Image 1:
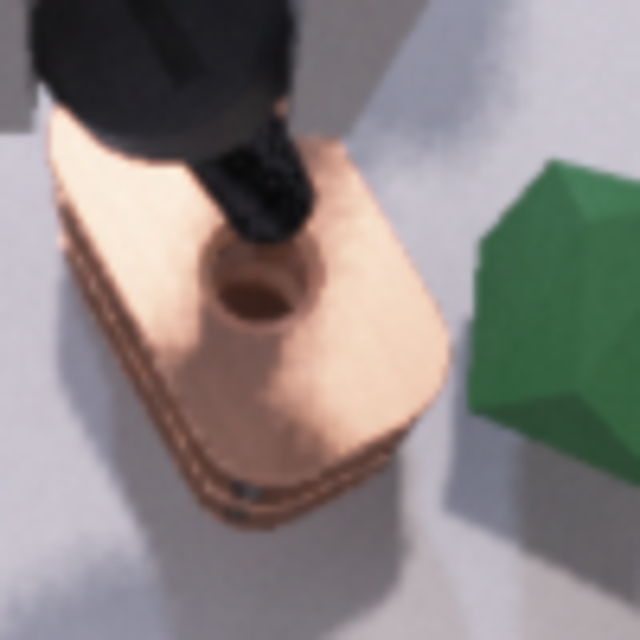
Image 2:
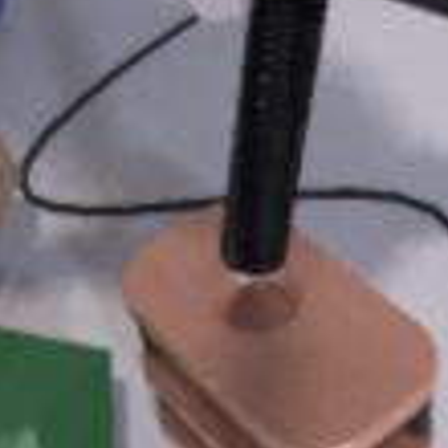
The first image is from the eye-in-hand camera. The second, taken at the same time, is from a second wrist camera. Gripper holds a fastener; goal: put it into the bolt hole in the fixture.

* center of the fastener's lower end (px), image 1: [269, 201]
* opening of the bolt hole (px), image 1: [261, 271]
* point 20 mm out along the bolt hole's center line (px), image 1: [272, 223]
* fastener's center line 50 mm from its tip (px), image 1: [191, 74]
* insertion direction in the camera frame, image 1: [-0.12, 0.10, 0.99]
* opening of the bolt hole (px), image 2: [256, 299]
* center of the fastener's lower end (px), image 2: [252, 256]
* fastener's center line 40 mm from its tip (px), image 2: [281, 52]
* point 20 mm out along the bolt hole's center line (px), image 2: [246, 222]
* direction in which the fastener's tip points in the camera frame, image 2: [-0.21, 0.74, 0.64]
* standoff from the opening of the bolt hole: 15.9 mm
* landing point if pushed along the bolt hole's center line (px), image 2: [261, 315]
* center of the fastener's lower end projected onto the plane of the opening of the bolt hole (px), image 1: [261, 241]

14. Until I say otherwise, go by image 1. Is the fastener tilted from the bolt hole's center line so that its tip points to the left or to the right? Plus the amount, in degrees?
right, 11°

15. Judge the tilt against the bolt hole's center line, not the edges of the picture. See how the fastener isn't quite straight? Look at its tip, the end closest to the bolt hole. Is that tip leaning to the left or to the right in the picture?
Right

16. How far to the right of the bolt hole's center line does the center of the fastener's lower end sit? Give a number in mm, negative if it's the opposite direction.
-0.8

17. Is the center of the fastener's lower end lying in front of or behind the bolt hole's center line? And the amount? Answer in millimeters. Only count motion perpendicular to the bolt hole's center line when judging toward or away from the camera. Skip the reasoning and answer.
behind, 4.2 mm

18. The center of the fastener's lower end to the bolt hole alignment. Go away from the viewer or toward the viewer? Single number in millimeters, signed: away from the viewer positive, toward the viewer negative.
-4.2

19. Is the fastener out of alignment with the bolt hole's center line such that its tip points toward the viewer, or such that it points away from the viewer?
away

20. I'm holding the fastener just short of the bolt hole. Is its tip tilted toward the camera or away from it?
Away from the camera.
